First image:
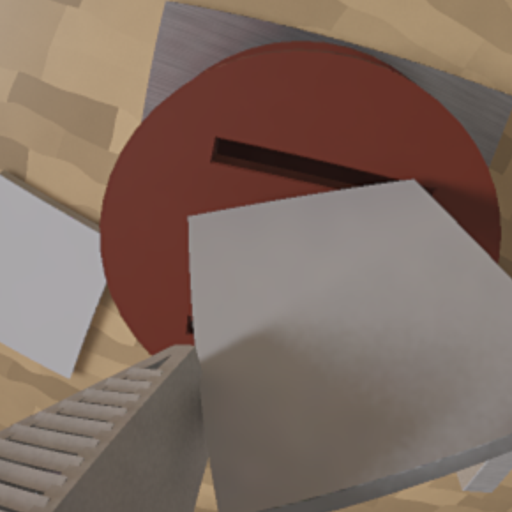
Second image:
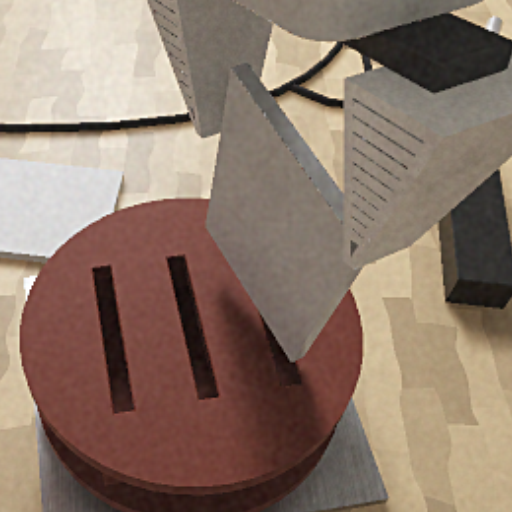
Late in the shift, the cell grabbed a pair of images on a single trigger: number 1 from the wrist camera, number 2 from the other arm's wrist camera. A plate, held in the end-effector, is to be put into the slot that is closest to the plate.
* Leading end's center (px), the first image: x=305, y=204
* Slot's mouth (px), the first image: x=326, y=174
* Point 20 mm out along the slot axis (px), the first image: x=329, y=200
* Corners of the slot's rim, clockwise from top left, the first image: x=216, y=137, x=435, y=189, x=427, y=211, x=212, y=162
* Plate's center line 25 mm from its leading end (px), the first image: x=327, y=249
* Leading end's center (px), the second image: x=252, y=289
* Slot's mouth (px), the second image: x=269, y=310
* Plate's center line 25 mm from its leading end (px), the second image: x=262, y=259
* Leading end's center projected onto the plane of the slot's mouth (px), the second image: x=250, y=303
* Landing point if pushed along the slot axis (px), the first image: x=305, y=191
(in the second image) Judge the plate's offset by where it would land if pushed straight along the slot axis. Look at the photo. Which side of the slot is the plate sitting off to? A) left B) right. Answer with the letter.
A
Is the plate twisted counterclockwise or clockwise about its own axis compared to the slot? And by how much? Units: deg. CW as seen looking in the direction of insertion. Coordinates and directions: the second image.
18° counterclockwise
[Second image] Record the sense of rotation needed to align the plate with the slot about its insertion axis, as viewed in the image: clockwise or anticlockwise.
clockwise
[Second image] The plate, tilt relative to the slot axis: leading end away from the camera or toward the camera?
Away
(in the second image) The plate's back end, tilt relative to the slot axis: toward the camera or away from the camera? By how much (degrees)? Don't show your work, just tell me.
11° toward
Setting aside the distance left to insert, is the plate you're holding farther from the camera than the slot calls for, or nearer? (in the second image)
Farther
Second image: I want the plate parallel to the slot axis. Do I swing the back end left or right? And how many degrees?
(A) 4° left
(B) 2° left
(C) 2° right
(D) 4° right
A
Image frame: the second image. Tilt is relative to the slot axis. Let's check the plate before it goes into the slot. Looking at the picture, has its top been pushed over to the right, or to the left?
Right
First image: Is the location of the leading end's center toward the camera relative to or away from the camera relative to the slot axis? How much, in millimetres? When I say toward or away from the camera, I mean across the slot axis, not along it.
5 mm away
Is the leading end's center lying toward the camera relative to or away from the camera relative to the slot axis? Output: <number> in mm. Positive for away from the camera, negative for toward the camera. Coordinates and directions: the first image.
5
